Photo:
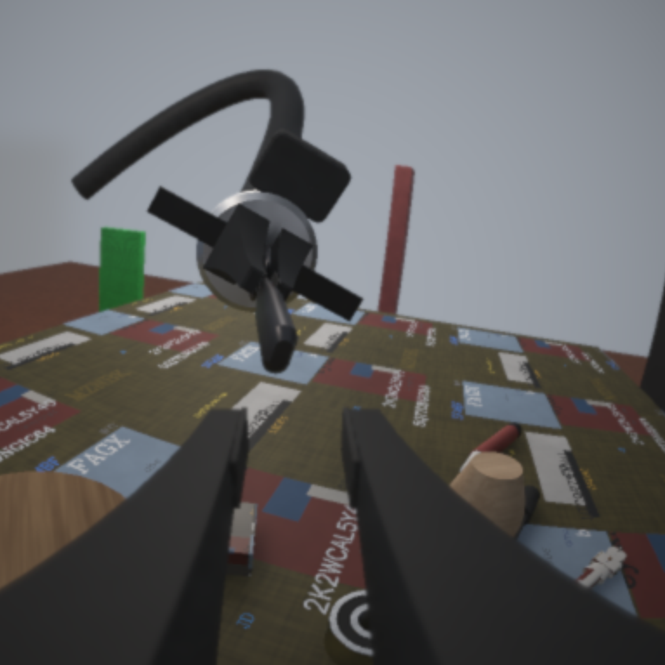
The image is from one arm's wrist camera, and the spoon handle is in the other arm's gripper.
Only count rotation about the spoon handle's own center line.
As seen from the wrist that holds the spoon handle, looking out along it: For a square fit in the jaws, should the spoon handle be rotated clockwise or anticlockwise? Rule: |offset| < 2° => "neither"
Anticlockwise
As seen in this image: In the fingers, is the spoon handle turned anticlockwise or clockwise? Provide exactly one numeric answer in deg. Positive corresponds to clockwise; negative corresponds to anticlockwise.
-11.0
